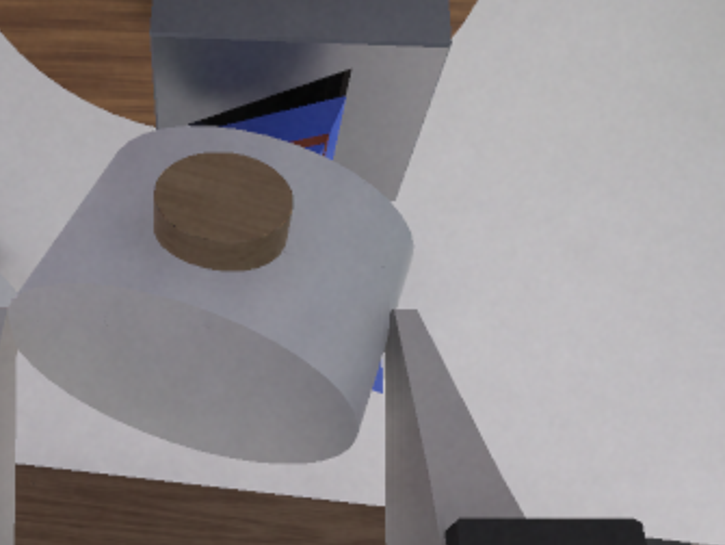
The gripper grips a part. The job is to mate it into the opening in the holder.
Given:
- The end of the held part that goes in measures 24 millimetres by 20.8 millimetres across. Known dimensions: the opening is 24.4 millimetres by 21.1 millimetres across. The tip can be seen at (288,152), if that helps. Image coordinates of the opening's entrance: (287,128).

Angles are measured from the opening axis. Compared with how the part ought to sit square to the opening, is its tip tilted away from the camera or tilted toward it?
Away from the camera
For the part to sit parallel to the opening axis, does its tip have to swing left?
Yes
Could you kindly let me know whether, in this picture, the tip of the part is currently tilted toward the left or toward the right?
The tip is tilted toward the right.
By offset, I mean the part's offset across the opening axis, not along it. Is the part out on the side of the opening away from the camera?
No
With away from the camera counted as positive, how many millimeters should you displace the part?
3 mm
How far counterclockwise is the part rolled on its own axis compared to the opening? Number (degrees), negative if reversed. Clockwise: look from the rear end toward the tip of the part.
0
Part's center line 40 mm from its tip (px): (195,337)
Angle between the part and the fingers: 26°
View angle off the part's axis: 37°
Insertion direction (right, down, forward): [0.05, -0.92, 0.38]
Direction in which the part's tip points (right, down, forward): [0.35, -0.72, 0.60]
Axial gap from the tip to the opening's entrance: 7 mm
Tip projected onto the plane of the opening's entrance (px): (288,115)
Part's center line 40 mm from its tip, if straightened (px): (283,401)
